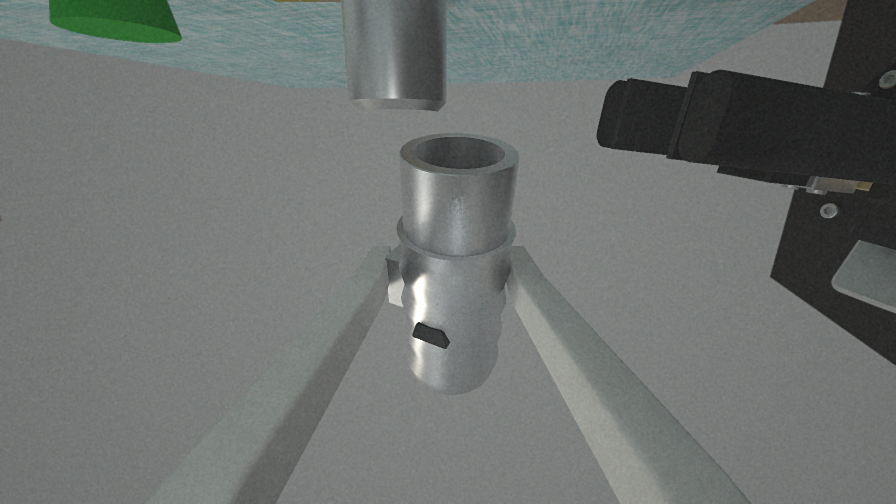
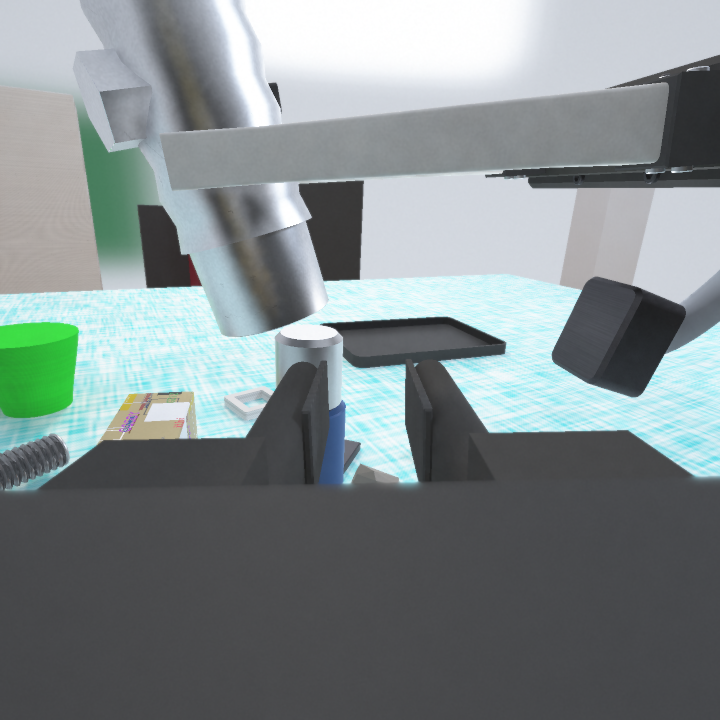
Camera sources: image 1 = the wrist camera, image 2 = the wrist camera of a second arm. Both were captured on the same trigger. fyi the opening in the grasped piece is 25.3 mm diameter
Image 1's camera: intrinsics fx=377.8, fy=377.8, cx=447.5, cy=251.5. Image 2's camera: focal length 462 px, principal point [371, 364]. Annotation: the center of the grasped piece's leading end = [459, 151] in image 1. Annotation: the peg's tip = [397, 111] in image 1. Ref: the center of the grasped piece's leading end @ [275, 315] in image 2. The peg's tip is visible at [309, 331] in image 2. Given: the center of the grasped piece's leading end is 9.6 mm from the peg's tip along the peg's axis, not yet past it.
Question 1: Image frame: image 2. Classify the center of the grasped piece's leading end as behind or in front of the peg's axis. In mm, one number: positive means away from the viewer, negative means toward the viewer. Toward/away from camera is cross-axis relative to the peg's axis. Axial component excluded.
-15.9
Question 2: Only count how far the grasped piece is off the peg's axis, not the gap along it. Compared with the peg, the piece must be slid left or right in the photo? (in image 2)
Right
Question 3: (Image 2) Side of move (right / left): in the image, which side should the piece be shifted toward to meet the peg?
Right
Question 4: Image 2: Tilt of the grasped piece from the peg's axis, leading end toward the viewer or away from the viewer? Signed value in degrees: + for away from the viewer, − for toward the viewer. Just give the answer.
0.1
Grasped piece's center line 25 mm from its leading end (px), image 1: [456, 228]
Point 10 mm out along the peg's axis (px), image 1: [399, 154]
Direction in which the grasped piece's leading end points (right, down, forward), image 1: [0.02, -0.82, -0.57]
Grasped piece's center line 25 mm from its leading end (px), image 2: [246, 231]
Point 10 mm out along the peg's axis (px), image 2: [309, 303]
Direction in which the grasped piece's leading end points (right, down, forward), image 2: [0.25, 0.90, 0.37]
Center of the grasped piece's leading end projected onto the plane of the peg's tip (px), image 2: [276, 345]
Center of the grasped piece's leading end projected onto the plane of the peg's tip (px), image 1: [459, 114]
